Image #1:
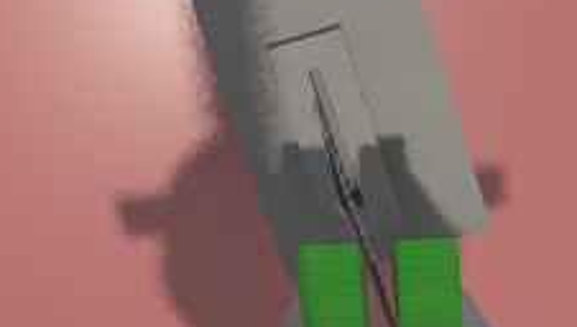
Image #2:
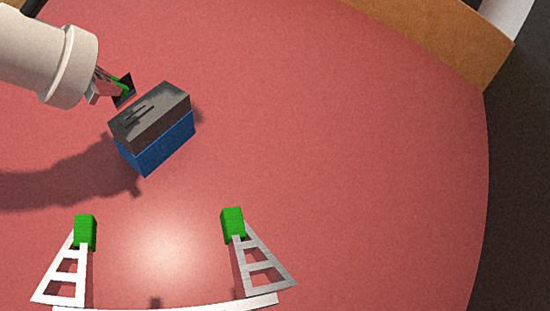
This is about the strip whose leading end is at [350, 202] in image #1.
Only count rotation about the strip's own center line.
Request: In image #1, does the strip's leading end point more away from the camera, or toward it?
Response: Away

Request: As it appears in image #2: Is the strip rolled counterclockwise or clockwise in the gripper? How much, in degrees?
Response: 15° counterclockwise

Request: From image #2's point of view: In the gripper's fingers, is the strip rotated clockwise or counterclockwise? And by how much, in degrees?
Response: 15° counterclockwise

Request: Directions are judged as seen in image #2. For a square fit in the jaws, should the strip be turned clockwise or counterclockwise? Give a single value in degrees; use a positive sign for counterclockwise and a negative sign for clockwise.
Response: -15
